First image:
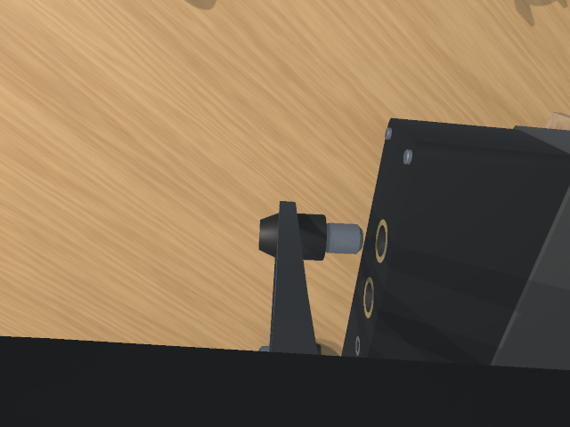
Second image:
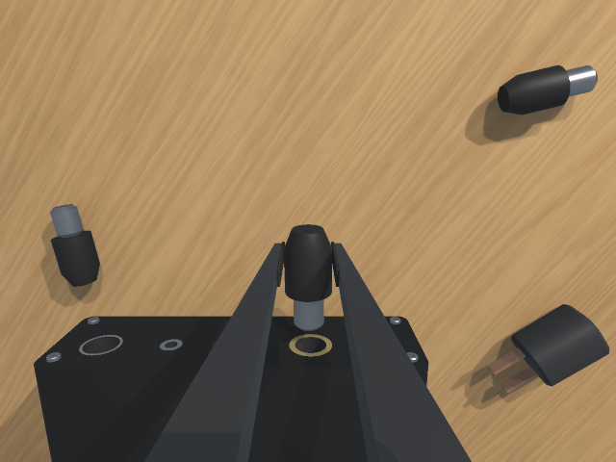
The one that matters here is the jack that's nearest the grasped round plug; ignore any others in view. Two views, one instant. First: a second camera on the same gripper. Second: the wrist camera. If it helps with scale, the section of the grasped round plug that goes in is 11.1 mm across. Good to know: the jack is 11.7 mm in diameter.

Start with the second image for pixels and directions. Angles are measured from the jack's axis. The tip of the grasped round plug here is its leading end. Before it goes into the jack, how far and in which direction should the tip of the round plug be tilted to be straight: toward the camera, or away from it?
3° toward the camera
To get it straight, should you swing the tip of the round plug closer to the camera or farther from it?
closer
